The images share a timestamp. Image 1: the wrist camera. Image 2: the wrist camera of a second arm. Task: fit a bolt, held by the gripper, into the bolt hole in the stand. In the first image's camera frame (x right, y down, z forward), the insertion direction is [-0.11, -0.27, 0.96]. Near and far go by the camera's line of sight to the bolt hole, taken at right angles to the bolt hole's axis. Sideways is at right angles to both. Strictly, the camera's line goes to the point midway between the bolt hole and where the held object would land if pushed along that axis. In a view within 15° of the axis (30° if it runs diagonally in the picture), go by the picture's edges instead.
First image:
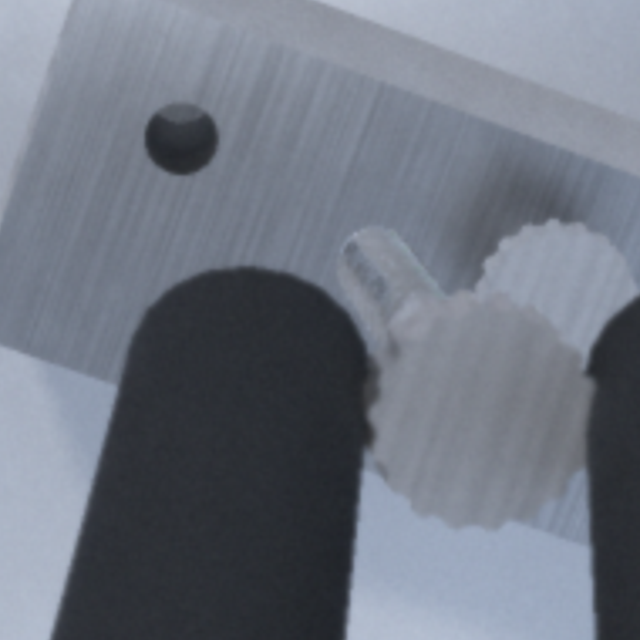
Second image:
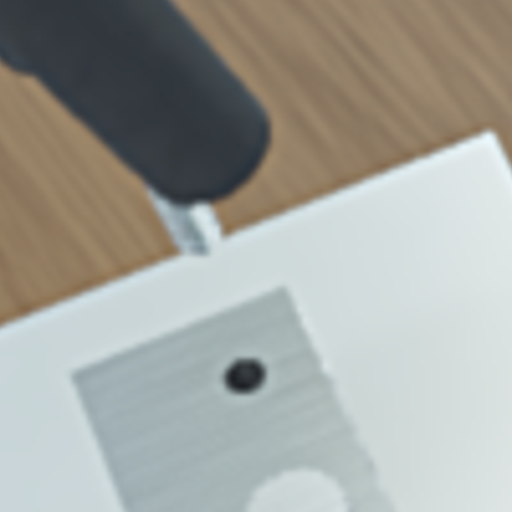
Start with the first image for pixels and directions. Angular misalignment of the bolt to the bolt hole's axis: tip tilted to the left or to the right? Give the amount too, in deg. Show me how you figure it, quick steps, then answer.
Tip at (374, 264)
20 mm back along its center line: (446, 366)
If it were straight, that would be at (404, 368)
The difference has a component of 42.2 px to the right
At about 22.85 px/mm, that's 42.2 / 22.85 = 1.8 mm
Its back end leans asin(1.8 / 20) = 5° that way, so its tip points to the left
So: 5° left
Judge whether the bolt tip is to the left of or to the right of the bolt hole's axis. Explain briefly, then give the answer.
Tip at (374, 264), bolt hole at (181, 138)
Gap along the axis ≈ 34.4 mm
Pushed straight in, it lands at (337, 137)
Its miss has a component of 156.1 px to the right
Scale that way ≈ 16.38 px/mm
Offset = 156.1 / 16.38 = 9.5 mm
So: right
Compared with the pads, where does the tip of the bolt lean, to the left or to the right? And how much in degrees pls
11° left
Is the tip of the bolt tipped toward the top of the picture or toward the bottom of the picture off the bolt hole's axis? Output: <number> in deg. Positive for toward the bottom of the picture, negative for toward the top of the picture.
0
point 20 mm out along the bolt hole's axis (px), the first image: (182, 207)
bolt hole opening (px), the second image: (245, 376)
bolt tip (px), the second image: (198, 237)
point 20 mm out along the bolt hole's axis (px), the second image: (181, 267)
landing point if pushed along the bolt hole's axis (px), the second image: (306, 430)
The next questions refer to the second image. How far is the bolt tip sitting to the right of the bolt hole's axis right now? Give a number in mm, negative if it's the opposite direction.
+2.6
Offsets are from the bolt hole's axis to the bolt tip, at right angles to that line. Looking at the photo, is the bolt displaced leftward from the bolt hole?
No
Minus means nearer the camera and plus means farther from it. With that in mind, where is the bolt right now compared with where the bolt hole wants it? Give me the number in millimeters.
-9.2 mm
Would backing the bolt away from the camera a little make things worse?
No
